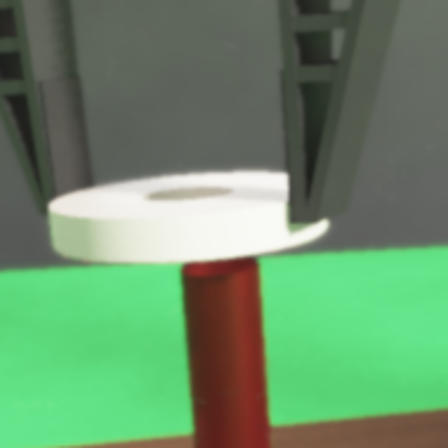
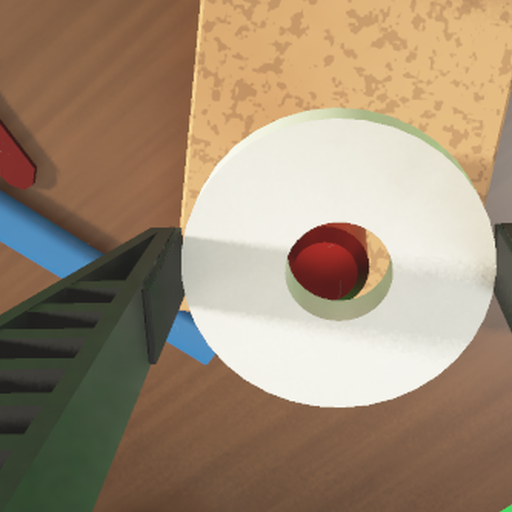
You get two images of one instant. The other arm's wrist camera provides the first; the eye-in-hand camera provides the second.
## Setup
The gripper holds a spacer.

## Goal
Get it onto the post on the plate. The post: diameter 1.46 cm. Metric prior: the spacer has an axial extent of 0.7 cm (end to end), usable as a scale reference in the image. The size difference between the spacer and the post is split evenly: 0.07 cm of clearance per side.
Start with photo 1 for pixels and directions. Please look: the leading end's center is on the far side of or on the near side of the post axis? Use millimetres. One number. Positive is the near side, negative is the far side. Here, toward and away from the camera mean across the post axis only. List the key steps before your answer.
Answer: Photo 1: leading end at [190, 234], post at [219, 255]
Photo 2: leading end at [338, 254], post at [325, 272]
Let g be the gap along the axis, d the offset away from photo 1's camera, and s the offset to the right in photo 1
s ≈ -4.7 mm
In photo 1 it looks 3.8 mm out along the axis: 0.98 g + 0.19 d = 3.8
In photo 2 it looks -2.9 mm out along the axis: 0.41 g + 0.73 d + 0.54 s = -2.9
Solving: g = 4.5 mm, d = -3.0 mm
So: 3.0
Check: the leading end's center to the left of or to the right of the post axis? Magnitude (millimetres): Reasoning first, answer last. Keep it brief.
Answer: Leading end at [190, 234], post at [219, 255]
Gap along the axis ≈ 4.4 mm
Pushed straight on, it lands at [192, 260]
Its miss has a component of 27.2 px left
Scale that way ≈ 5.75 px/mm
Offset = 27.2 / 5.75 = 4.7 mm
So: Left, 4.7 mm
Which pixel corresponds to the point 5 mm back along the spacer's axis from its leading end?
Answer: [187, 205]
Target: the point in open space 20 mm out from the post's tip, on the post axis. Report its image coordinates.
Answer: [210, 138]
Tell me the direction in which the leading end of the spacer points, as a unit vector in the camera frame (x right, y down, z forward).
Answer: [0.07, 0.94, 0.33]
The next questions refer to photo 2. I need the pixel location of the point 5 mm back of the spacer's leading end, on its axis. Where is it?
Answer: [338, 267]
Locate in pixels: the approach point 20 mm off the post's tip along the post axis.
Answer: [323, 331]
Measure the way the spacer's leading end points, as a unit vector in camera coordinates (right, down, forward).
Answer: [-0.01, -0.36, 0.93]
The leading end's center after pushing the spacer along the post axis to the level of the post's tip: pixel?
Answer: [338, 243]
